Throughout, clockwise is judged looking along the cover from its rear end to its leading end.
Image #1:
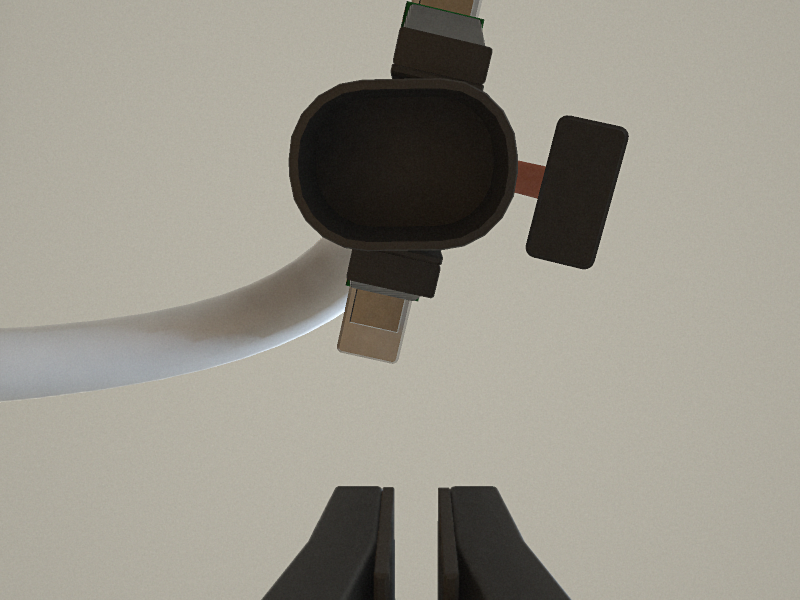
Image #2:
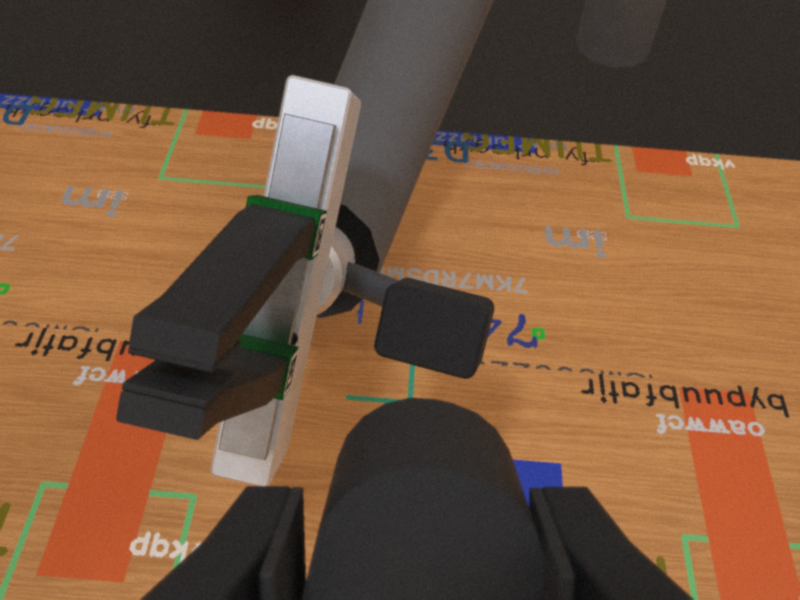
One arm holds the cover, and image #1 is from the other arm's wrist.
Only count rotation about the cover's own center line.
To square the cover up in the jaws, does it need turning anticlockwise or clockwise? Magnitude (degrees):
anticlockwise, 14°

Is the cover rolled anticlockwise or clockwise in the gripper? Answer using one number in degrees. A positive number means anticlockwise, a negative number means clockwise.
-14
